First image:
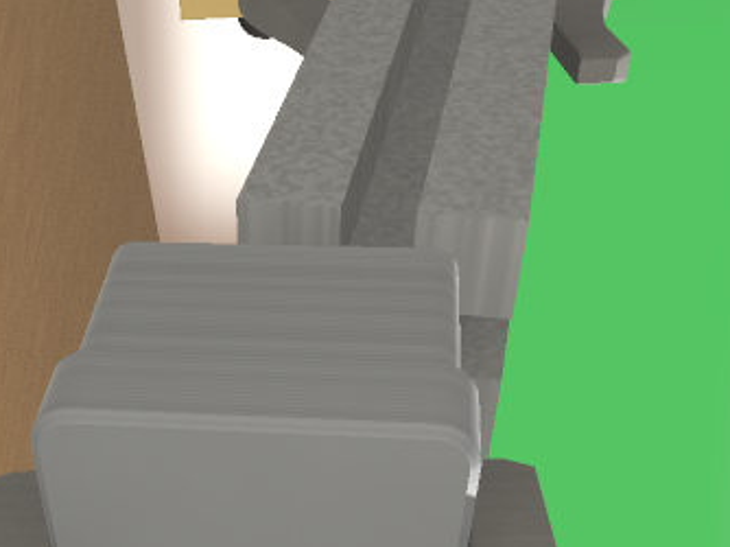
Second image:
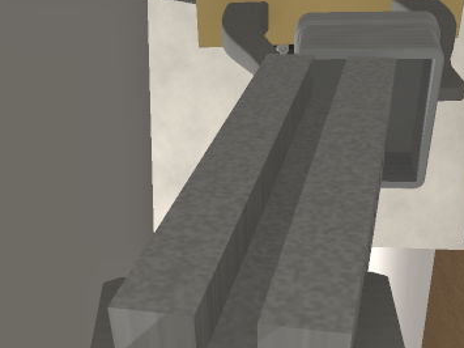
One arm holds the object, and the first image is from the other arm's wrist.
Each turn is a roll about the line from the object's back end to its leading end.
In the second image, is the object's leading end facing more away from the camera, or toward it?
away
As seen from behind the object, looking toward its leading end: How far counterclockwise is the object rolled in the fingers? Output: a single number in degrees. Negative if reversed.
0
